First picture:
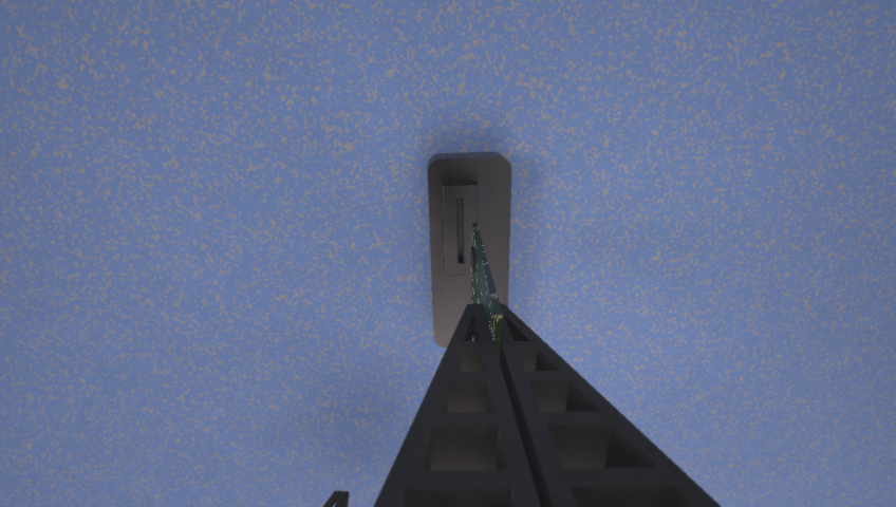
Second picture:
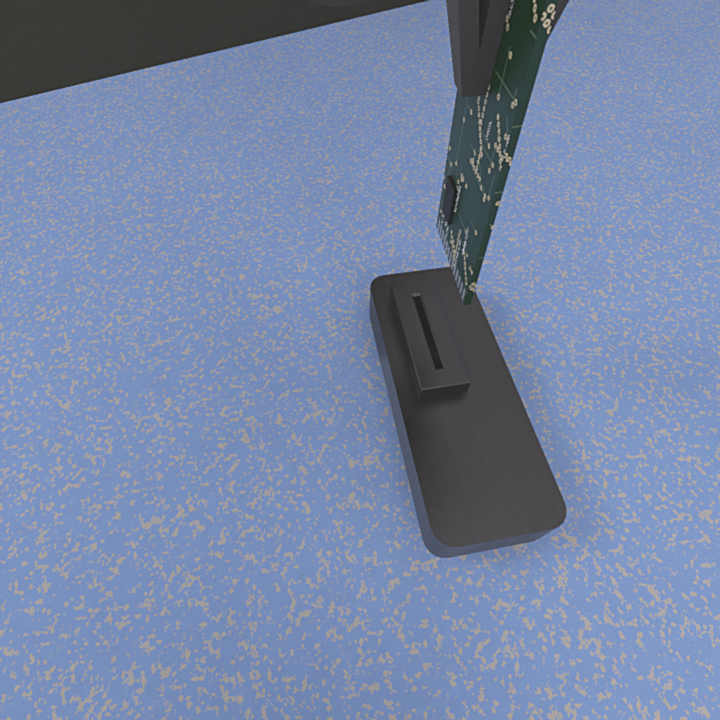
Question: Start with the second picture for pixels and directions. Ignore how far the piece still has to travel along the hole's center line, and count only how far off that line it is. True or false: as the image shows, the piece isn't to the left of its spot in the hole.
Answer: True

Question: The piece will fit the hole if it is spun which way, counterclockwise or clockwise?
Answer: counterclockwise

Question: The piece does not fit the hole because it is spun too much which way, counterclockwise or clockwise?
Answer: clockwise

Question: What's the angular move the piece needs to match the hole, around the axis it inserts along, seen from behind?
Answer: 2 degrees counterclockwise
